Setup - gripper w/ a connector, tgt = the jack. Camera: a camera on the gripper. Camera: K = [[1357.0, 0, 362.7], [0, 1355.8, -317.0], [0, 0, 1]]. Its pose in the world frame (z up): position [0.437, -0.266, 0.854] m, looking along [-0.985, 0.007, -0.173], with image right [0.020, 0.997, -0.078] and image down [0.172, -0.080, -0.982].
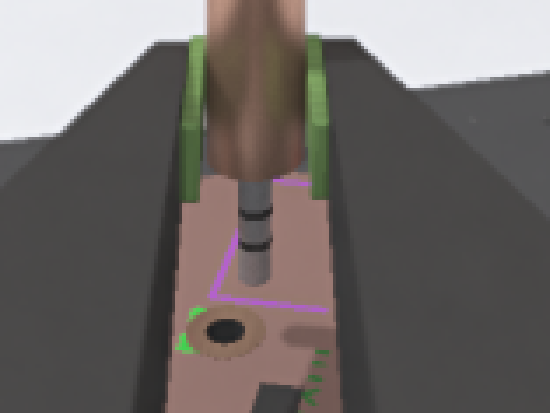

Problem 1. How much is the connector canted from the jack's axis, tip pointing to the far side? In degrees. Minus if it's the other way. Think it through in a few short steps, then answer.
If it were straight, the connector would be seen about 55° from end-on
It's seen about 55° from end-on
Its rear end leans 55 - 55 = 0°
Answer: 0
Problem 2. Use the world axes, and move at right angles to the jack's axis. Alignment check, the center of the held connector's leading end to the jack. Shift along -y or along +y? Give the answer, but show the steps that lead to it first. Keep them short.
Move right ≈ -3.0 mm, along [-0.07, 0.99, -0.09]
Move to the far side ≈ 0.3 mm, along [-1.00, -0.07, 0.02]
y: -3.0 × 0.99 + 0.3 × -0.07 = -3.0 mm
Answer: -y
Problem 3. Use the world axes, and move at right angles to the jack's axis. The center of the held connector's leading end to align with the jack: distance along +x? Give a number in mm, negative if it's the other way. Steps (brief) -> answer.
Move right ≈ -3.0 mm, along [-0.07, 0.99, -0.09]
Move to the far side ≈ 0.3 mm, along [-1.00, -0.07, 0.02]
x: -3.0 × -0.07 + 0.3 × -1.0 = -0.1 mm
Answer: -0.1
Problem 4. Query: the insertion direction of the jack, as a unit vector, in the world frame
[-0.02, -0.10, -1.00]
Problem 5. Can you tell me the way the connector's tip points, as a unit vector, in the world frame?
[-0.02, -0.10, -1.00]
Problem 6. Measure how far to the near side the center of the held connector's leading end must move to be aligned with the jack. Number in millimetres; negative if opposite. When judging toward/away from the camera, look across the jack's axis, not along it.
-0.3
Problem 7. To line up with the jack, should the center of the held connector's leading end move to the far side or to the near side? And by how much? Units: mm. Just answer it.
Far side, 0.3 mm
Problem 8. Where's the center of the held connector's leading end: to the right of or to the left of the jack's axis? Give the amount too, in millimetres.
Right, 3.0 mm
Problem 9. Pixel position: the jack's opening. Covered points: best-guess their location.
(225, 331)
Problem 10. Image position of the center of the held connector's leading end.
(254, 279)
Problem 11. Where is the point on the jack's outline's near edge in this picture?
(225, 344)
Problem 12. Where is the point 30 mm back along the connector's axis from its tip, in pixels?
(256, 6)
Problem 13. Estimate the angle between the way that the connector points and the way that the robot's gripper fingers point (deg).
90°
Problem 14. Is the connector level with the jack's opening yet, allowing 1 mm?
No
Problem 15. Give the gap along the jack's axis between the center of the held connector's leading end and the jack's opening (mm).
6.1 mm
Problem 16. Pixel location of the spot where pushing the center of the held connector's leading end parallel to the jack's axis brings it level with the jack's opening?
(254, 331)
